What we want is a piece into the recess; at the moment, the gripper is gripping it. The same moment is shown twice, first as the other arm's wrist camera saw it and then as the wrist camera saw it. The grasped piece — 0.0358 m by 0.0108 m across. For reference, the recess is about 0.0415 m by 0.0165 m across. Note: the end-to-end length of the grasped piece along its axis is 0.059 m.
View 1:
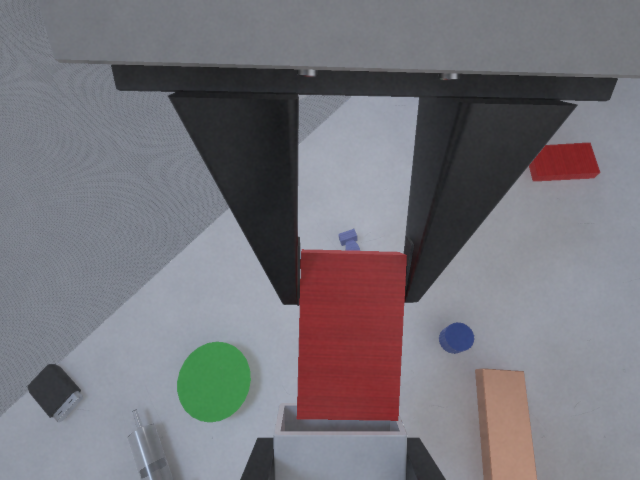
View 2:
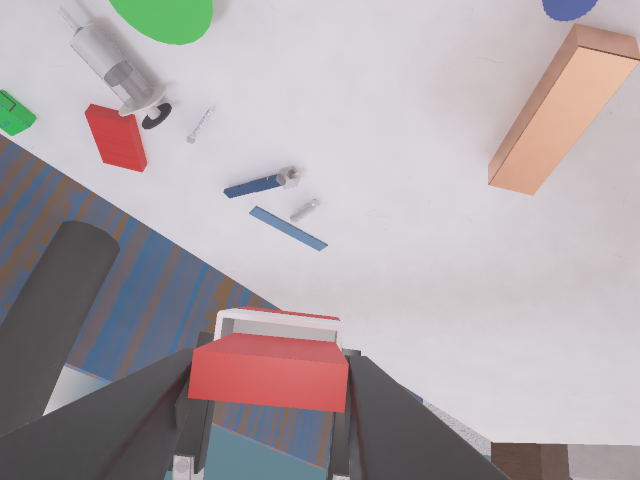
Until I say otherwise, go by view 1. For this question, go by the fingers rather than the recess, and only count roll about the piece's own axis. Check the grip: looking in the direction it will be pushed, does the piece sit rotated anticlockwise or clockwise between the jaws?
It sits rotated clockwise between the jaws.
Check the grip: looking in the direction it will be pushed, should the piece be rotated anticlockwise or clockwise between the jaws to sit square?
It should be rotated anticlockwise between the jaws.
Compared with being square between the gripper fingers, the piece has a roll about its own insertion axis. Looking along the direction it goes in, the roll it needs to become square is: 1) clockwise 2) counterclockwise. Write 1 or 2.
2
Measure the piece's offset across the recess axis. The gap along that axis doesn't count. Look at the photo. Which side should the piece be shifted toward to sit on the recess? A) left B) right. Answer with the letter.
A
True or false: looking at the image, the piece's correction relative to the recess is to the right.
False
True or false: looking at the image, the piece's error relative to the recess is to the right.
True
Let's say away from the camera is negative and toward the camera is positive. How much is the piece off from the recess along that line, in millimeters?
+1.1 mm
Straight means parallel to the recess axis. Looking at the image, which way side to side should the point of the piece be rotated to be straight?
Right
